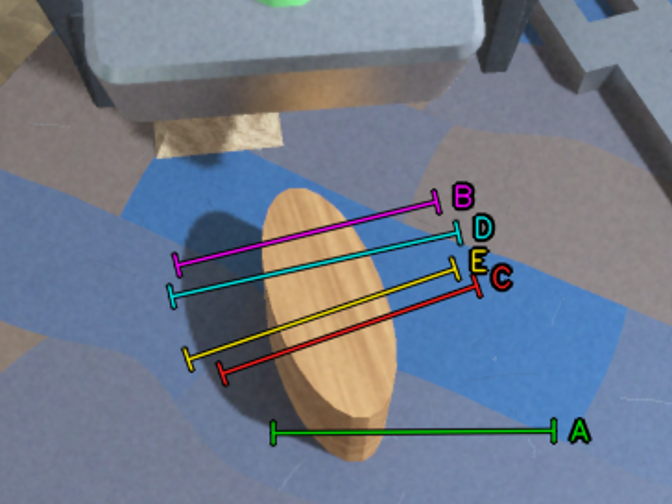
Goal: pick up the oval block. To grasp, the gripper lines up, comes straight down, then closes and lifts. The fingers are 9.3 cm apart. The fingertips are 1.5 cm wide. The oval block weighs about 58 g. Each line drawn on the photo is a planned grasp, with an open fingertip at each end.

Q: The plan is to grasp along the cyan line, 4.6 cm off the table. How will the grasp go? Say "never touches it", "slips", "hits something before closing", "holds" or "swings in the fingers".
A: never touches it
